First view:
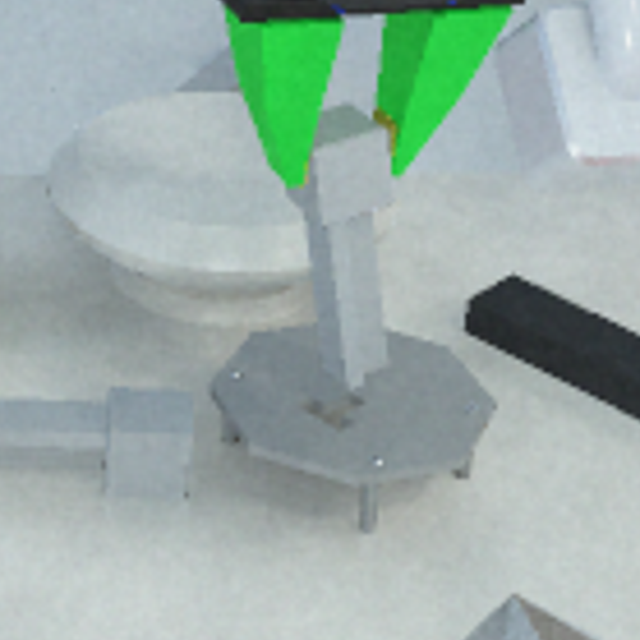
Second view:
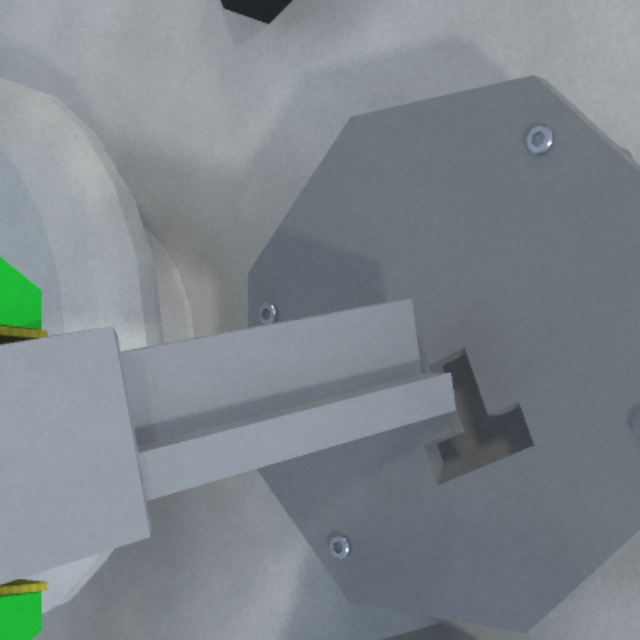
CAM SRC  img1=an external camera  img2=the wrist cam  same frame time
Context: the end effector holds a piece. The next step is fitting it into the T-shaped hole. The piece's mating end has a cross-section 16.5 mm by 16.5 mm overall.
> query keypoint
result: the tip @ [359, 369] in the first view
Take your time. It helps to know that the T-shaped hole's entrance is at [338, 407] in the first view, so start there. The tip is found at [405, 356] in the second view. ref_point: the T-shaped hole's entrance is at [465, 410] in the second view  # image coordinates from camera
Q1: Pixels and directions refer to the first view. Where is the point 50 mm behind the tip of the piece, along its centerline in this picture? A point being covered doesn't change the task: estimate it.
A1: [342, 220]

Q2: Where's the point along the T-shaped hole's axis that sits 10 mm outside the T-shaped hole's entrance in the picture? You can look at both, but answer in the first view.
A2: [341, 379]

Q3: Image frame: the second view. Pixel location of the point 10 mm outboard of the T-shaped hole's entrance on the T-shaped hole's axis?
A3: [426, 412]

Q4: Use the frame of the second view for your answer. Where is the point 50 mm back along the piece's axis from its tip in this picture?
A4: [124, 422]

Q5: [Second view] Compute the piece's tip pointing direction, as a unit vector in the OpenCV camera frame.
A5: [0.76, -0.22, 0.61]

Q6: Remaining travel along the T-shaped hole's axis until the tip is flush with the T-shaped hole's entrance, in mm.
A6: 9 mm

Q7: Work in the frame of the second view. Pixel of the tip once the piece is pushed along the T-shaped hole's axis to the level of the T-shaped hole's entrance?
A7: [439, 357]

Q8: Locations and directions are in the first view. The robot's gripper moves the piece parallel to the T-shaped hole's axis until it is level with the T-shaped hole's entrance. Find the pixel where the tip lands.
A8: [356, 394]

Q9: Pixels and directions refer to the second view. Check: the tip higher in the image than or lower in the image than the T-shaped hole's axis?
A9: Higher

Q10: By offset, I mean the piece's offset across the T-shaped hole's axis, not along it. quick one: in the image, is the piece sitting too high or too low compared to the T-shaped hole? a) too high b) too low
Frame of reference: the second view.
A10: a

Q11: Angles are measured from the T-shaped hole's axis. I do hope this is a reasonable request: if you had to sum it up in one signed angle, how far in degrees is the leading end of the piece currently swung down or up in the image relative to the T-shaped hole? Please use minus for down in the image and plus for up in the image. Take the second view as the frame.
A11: +9.9°

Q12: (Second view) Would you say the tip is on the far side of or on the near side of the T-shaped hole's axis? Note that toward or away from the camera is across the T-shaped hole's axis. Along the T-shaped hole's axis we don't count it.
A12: Far side

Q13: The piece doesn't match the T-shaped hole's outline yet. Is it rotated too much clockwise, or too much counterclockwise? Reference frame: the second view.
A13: It's rotated too much clockwise.

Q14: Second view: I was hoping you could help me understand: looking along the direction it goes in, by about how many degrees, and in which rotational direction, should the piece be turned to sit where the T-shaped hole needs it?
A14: 20.0° counterclockwise

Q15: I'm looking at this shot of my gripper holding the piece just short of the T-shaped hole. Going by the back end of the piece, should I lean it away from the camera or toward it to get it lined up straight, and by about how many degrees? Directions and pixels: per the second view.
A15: Toward the camera, 6.2°

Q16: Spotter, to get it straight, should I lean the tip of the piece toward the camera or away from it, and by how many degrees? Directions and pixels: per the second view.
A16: Away from the camera, 6.2°
